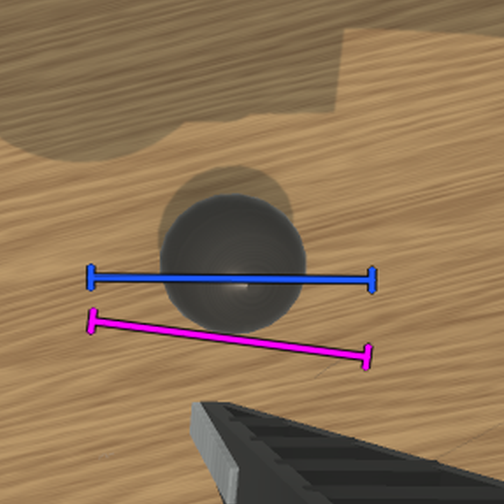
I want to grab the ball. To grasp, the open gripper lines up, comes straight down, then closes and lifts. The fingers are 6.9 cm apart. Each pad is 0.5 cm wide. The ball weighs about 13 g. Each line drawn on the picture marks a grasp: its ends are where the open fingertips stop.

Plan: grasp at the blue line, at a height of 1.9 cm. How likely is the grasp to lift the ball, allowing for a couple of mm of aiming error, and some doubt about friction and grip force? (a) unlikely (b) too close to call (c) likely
c
